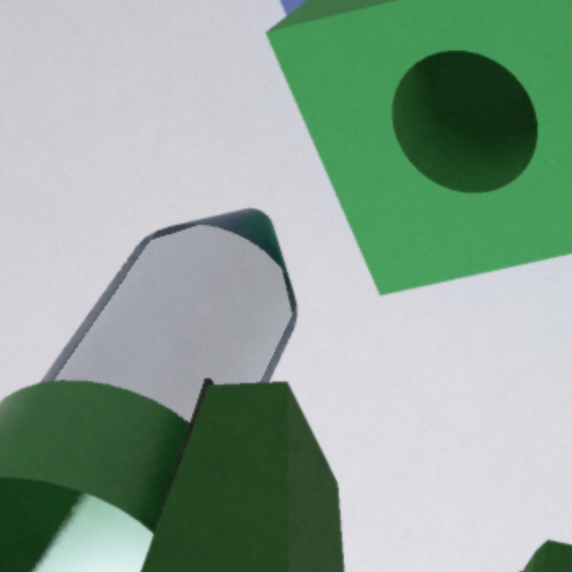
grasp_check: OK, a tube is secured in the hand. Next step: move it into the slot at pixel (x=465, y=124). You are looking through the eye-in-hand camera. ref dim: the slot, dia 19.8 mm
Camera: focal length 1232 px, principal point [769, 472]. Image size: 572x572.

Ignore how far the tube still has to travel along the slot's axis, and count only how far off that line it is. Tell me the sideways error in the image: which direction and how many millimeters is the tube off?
Left, 19 mm
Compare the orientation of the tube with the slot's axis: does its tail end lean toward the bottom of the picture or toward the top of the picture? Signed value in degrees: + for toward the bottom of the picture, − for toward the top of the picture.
+6.8
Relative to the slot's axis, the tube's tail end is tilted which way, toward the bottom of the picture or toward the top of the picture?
down
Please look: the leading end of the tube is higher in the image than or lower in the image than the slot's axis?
lower
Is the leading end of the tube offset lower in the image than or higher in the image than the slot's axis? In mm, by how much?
2 mm lower
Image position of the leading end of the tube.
[254, 224]
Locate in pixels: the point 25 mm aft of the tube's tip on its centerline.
[183, 346]
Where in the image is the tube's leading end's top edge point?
[249, 208]
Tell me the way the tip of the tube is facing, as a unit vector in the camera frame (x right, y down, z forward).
[-0.04, -0.64, 0.76]
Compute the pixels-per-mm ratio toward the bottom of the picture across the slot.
7.3
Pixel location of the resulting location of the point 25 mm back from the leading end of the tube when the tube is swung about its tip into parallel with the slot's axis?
[171, 321]
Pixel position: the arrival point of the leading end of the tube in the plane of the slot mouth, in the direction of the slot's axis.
[329, 137]
